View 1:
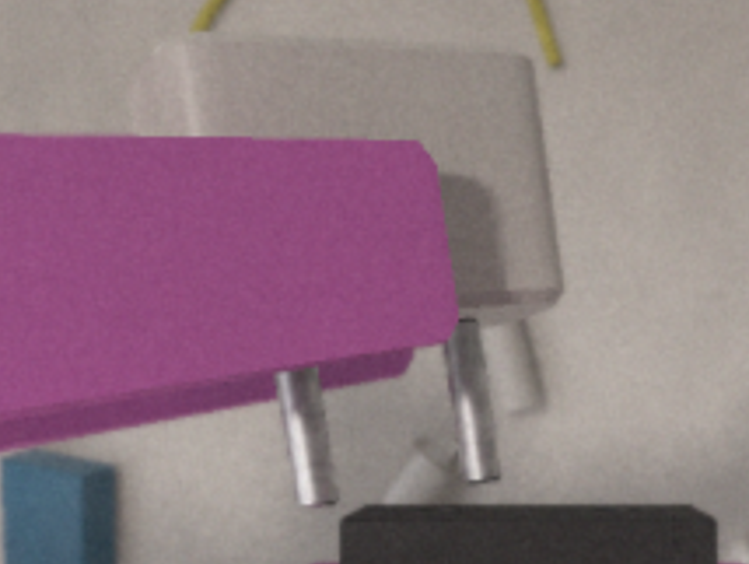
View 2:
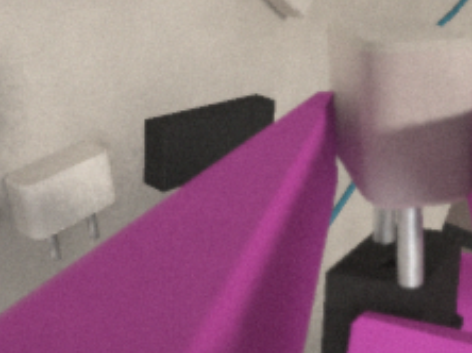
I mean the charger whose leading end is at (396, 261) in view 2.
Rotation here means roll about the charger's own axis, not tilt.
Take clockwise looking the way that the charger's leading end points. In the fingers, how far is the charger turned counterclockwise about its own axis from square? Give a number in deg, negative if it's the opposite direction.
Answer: 14
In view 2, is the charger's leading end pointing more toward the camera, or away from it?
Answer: Away
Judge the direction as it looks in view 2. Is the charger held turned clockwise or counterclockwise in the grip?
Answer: Counterclockwise
